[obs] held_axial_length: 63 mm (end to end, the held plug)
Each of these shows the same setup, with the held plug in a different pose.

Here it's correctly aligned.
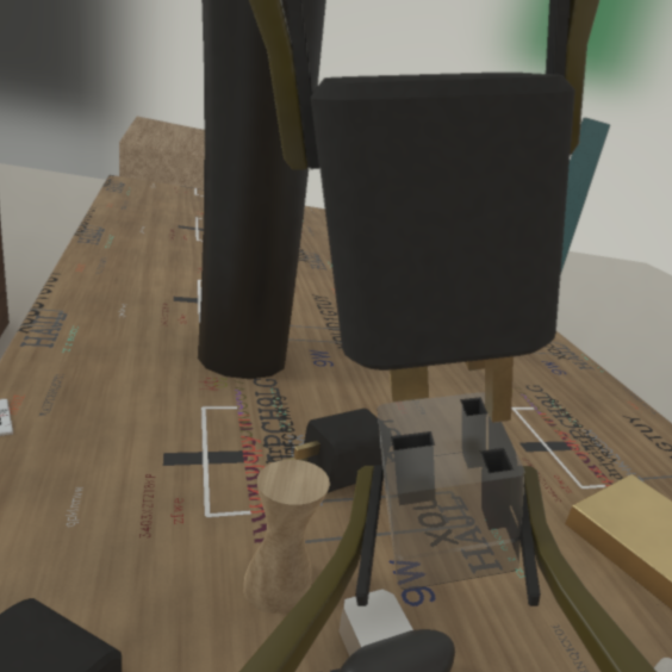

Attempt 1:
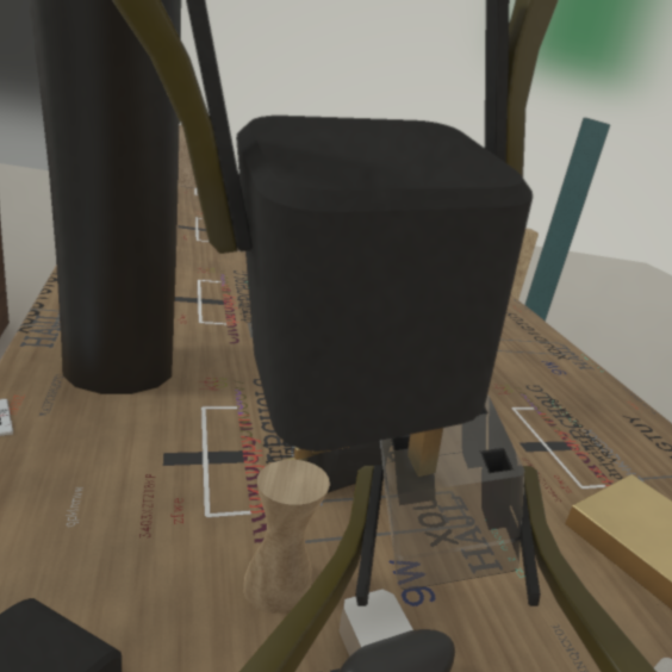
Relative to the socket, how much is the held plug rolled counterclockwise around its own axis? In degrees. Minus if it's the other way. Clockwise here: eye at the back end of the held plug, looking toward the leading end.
13.1

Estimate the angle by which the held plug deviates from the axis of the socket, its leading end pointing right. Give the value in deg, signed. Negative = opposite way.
-8.1

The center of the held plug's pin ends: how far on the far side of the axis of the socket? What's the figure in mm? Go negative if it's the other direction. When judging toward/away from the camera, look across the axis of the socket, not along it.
-4
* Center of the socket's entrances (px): [444, 436]

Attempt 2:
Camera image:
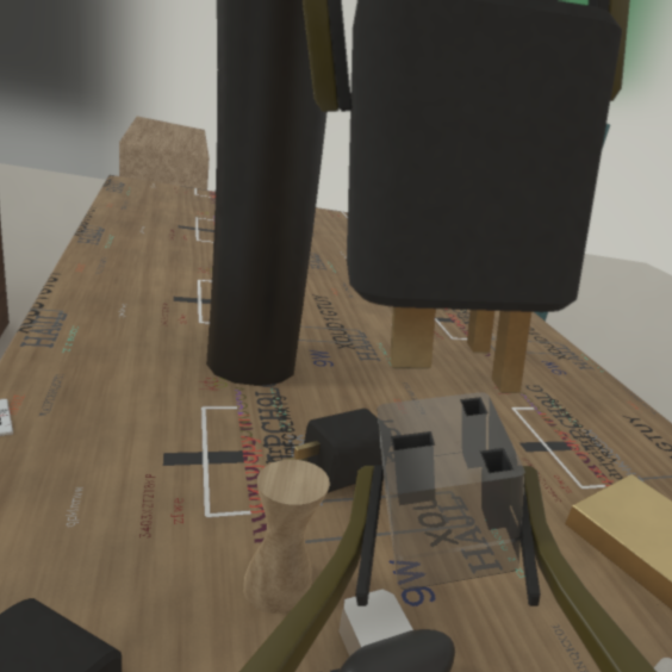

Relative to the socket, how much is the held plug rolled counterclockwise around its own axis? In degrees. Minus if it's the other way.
0.0

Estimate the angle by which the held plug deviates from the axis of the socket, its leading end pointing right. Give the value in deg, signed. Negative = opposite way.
-6.3

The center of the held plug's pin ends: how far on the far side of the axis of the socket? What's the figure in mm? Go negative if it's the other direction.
-5
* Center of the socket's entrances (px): [444, 436]

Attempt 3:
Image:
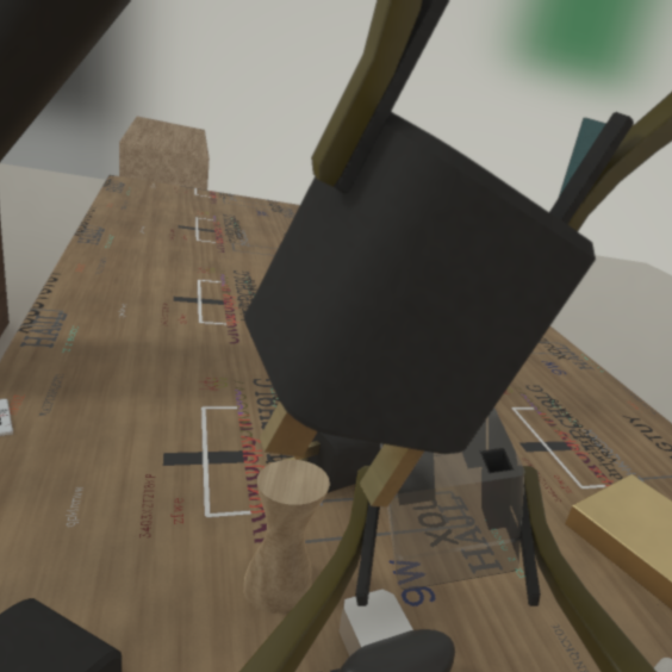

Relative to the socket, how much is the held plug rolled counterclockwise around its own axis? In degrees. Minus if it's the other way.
19.8

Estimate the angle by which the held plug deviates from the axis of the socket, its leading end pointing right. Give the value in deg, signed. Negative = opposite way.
-33.5

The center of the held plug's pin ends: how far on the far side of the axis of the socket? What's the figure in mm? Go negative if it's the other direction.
-12
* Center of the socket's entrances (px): [444, 436]

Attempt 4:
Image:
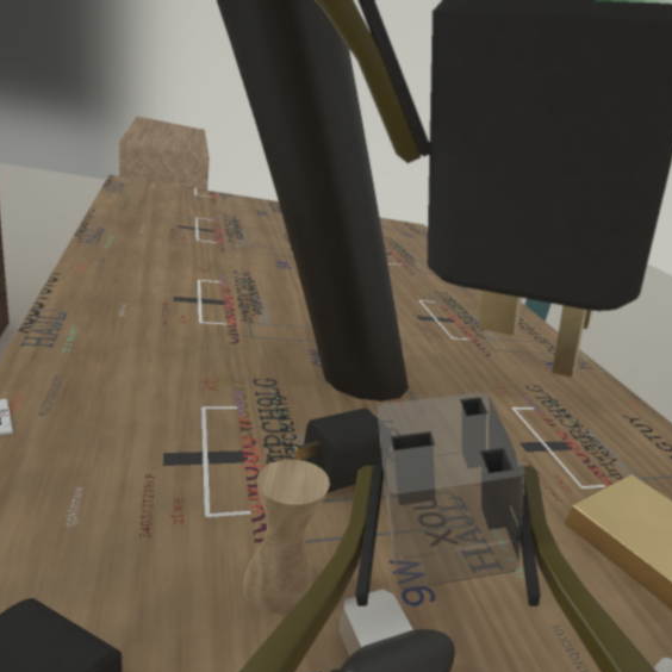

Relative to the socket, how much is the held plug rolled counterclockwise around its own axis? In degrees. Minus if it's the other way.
-30.8

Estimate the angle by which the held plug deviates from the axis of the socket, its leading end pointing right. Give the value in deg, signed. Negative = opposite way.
-3.7

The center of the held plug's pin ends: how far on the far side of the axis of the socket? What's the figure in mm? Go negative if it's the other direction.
8
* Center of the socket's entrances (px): [444, 436]

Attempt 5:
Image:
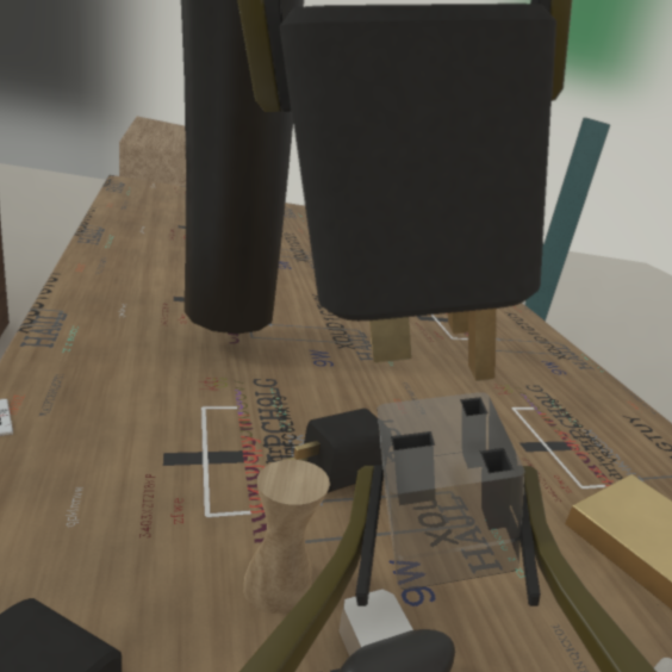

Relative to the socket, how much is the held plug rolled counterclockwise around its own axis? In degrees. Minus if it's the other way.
0.3

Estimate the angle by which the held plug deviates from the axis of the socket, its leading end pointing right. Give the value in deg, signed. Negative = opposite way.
0.0

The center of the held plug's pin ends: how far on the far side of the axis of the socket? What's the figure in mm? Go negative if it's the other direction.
1
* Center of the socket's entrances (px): [444, 436]

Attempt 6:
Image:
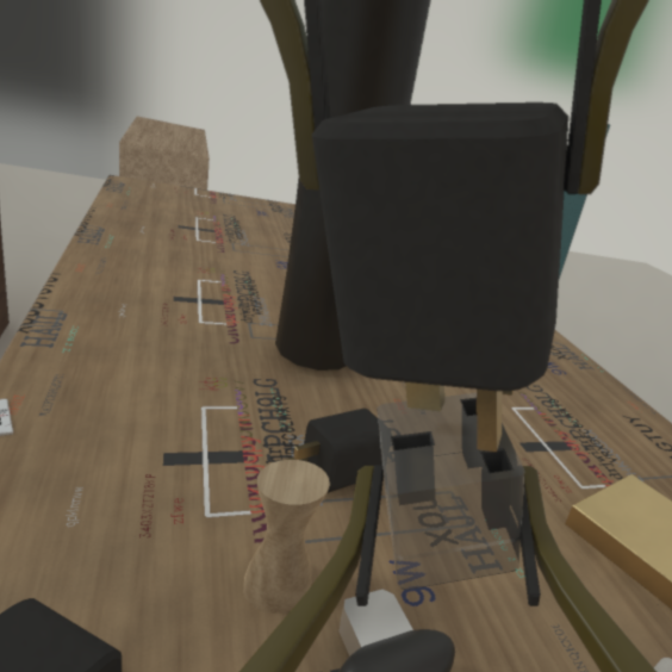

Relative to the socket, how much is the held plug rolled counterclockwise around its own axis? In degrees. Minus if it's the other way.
-24.9

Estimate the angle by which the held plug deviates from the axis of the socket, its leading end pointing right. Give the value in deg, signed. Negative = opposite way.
0.8

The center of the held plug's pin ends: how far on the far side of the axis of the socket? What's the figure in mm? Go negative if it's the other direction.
2
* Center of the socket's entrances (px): [444, 436]
